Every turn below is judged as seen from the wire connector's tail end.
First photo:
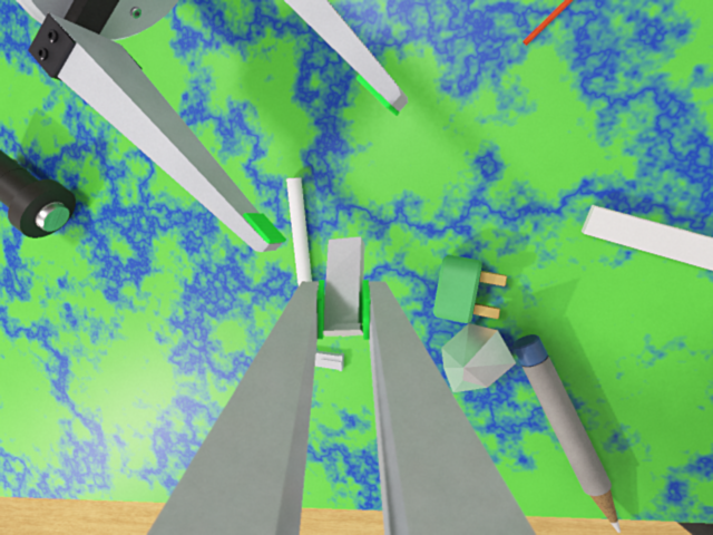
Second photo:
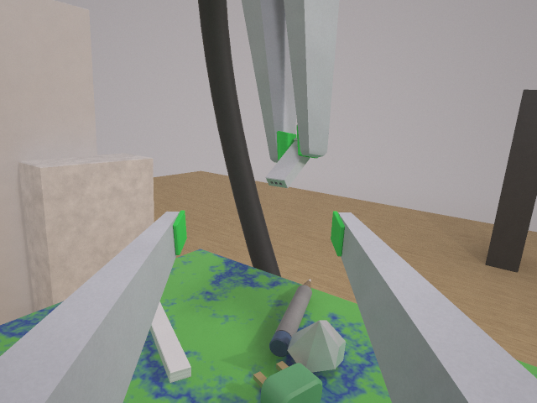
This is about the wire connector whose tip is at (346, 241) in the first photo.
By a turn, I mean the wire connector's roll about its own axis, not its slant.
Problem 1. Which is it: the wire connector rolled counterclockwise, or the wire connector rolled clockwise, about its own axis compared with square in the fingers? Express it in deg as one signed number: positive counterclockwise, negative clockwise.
+17

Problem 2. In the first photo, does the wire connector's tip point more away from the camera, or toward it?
away

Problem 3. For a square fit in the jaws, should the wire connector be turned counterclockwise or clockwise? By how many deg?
17° clockwise

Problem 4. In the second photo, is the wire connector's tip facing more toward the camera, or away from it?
toward
